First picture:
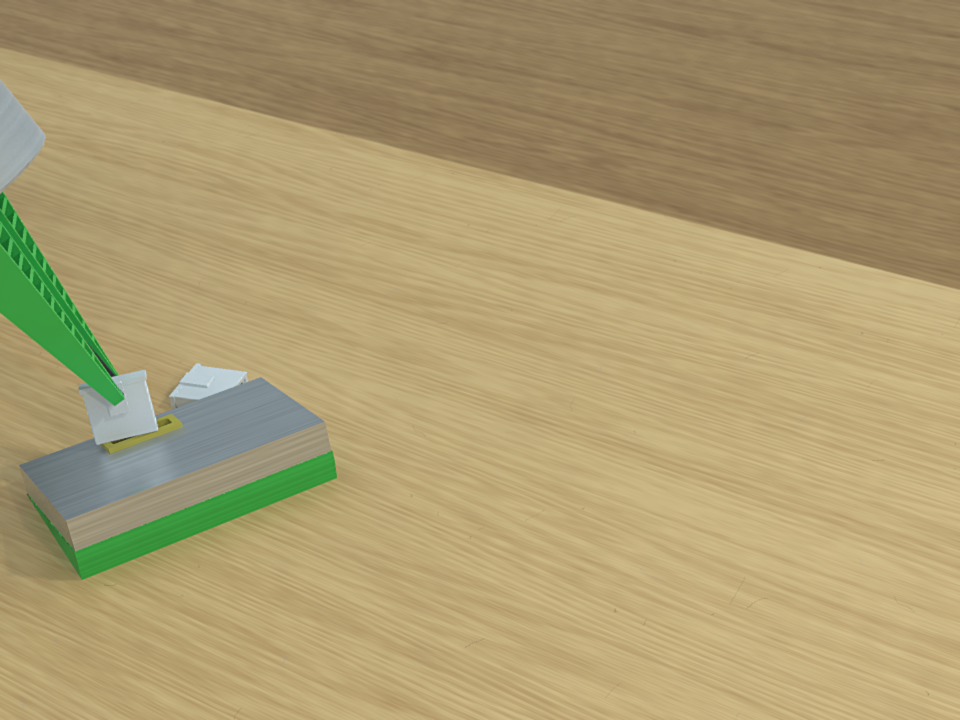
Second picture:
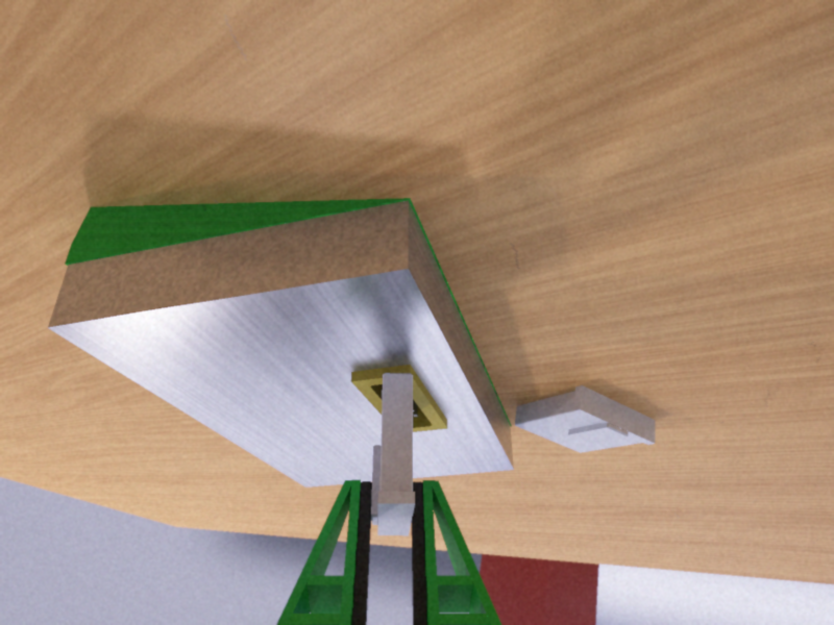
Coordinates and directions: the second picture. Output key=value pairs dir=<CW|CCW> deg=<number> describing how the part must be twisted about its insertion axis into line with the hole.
dir=CCW deg=18.9

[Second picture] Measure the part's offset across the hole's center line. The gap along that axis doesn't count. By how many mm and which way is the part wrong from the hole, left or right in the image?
2 mm left

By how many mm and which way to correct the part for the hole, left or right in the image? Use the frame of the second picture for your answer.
2 mm right

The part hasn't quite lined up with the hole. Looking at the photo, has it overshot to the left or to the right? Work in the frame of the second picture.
It has overshot to the left.

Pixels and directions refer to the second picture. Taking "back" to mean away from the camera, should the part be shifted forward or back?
back

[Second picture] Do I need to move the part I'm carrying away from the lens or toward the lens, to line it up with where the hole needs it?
I need to move it away from the lens.
